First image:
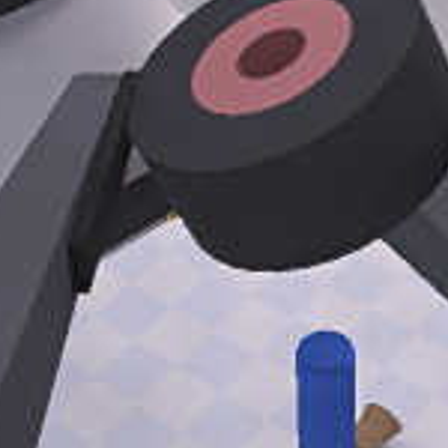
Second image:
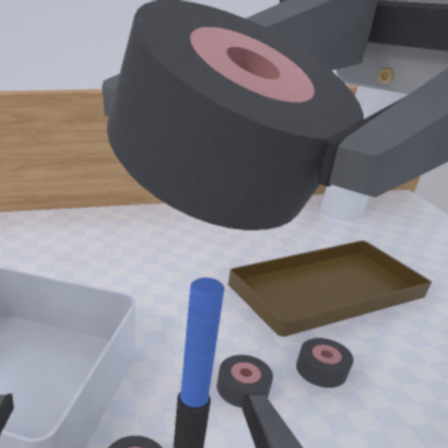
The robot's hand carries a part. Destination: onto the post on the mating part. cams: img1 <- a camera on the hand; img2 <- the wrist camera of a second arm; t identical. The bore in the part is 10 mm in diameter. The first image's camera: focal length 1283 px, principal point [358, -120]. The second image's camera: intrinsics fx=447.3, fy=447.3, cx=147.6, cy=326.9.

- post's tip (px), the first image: [325, 349]
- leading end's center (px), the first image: [325, 155]
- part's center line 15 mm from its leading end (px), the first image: [282, 74]
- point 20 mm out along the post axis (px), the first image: [324, 244]
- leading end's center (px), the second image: [208, 159]
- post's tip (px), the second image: [207, 285]
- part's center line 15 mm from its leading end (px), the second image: [243, 85]
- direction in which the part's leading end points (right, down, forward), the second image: [-0.30, 0.57, 0.76]
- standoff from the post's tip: 32 mm
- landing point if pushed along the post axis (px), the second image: [194, 292]
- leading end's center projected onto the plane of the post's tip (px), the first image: [327, 325]
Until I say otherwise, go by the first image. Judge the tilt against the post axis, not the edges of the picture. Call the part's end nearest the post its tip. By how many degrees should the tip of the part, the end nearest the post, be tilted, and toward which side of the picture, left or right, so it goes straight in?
22° to the left
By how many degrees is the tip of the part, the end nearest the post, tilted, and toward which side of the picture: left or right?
22° to the right
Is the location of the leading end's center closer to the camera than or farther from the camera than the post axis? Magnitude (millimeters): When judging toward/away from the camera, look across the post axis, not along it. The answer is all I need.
farther, 5 mm
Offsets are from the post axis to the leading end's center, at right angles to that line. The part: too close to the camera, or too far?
Too far
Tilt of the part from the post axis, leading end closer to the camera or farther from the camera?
farther
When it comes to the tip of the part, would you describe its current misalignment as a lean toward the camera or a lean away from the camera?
Away
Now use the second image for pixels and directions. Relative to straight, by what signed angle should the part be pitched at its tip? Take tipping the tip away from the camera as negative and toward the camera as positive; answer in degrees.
+11°
